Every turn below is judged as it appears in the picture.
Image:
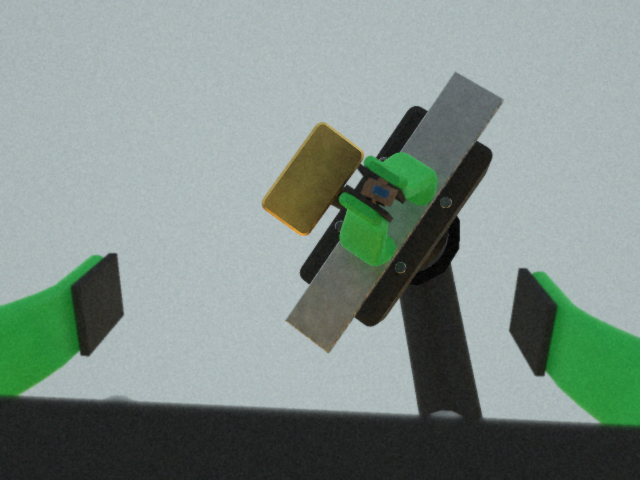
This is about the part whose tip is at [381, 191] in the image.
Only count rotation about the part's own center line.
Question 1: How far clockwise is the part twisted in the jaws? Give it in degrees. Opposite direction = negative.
-9.6
